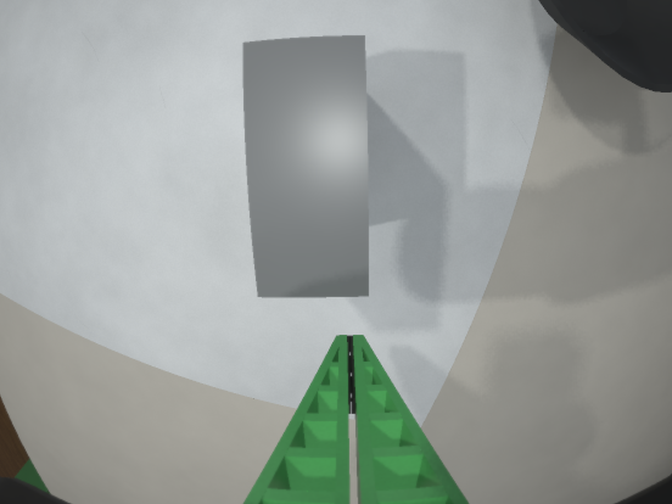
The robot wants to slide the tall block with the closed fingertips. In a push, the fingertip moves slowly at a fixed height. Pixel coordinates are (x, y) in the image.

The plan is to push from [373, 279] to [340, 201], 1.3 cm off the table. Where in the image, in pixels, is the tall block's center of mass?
[316, 161]

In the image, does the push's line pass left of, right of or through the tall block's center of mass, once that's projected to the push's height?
Through it

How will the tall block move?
It slides along with almost no turn.
